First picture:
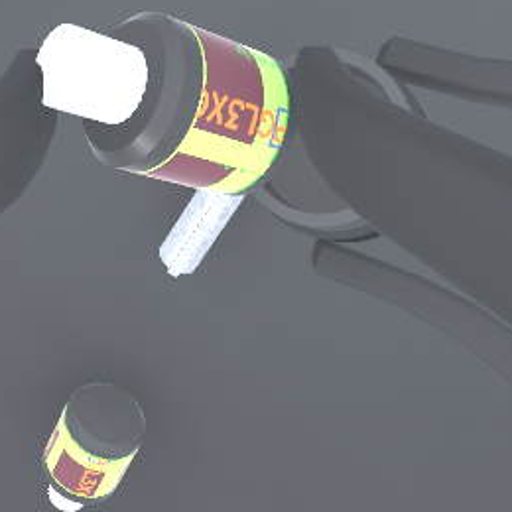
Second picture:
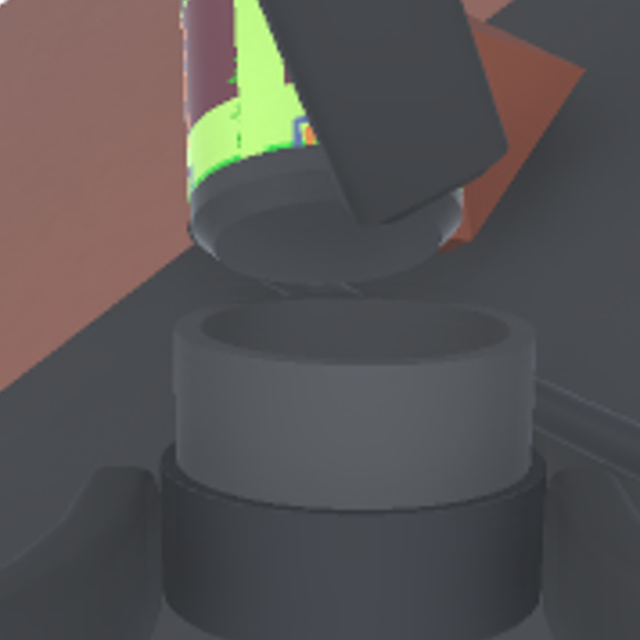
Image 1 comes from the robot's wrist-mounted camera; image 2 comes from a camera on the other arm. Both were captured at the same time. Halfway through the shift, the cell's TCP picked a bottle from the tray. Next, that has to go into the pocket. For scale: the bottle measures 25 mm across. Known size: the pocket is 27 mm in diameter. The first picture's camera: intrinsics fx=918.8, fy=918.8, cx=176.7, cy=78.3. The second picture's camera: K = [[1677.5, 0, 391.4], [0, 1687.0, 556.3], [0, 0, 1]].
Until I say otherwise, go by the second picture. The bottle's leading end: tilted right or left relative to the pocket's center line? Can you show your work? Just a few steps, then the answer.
Leading end at (328, 245)
10 mm back along its center line: (322, 142)
If it were straight, that would be at (329, 133)
The difference has a component of 6.9 px left
At about 10.94 px/mm, that's 6.9 / 10.94 = 0.6 mm
Its tail end leans asin(0.6 / 10) = 3° that way, so its leading end points right
So: Right

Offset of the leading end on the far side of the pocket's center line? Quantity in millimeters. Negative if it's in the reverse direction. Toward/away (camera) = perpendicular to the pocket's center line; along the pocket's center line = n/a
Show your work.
The second picture: leading end at (328, 245), pocket at (355, 326)
The first picture: leading end at (251, 126), pocket at (320, 135)
Let g be the gap along the axis, d the offset away from the second picture's camera, and s the offset to the right in the second picture
s ≈ -2.5 mm
In the second picture it looks 7.3 mm out along the axis: 0.98 g + 0.19 d = 7.3
In the first picture it looks 10.2 mm out along the axis: 0.25 g + 0.91 d + 0.32 s = 10.2
Solving: g = 5.4 mm, d = 10.6 mm
So: 10.6

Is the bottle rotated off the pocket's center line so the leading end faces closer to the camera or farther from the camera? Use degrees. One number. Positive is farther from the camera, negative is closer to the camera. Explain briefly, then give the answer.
If it were straight, the bottle would be seen about 82° from end-on
It's seen about 111° from end-on
Its tail end leans 111 - 82 = 29° farther from the camera, so its leading end points closer to the camera
So: -29

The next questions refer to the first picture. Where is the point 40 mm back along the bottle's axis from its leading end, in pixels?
(58, 64)

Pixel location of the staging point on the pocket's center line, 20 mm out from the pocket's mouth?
(293, 115)

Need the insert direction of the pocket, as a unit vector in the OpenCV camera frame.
[0.35, 0.21, 0.91]

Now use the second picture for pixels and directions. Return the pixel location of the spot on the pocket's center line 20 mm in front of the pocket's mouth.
(358, 86)

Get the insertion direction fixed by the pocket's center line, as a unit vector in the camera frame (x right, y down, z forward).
[-0.02, 0.95, 0.32]

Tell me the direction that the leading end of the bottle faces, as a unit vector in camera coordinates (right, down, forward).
[0.06, 0.98, -0.18]

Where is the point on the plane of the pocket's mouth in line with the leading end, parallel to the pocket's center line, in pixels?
(327, 303)

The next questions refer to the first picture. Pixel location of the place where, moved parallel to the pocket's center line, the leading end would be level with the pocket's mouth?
(259, 131)

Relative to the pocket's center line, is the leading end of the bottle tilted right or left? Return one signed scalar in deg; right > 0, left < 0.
29

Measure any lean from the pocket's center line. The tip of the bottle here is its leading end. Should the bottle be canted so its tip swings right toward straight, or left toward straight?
Left

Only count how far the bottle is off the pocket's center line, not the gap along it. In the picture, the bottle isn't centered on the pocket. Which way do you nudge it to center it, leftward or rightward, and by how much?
Rightward, 10.8 mm

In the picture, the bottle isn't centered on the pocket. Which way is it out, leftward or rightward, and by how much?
Leftward, 10.8 mm
